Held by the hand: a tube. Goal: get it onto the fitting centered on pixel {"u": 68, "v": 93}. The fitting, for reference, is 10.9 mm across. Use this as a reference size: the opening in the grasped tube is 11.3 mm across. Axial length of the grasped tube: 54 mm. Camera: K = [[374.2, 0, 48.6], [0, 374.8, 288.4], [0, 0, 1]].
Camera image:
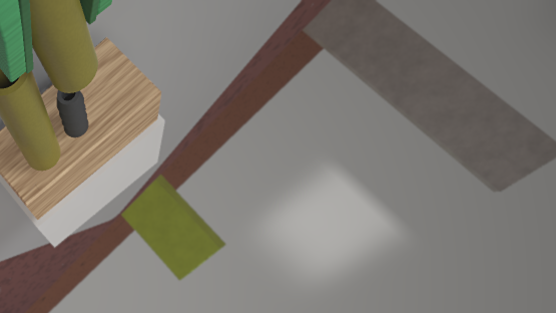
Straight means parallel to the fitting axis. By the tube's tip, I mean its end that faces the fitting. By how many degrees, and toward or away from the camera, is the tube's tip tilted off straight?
2 degrees, away from the camera.
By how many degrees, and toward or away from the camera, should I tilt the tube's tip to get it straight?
2 degrees, toward the camera.
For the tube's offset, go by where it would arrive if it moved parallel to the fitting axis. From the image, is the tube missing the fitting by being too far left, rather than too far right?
No
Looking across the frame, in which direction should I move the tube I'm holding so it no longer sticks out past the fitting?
To the left.
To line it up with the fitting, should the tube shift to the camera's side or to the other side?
the other side
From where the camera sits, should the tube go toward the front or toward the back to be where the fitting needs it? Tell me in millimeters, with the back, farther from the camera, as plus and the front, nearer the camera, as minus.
+7 mm
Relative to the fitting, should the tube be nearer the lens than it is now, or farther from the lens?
Farther
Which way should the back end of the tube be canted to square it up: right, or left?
It should be canted right.
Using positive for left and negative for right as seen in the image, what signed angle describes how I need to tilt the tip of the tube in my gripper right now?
7°
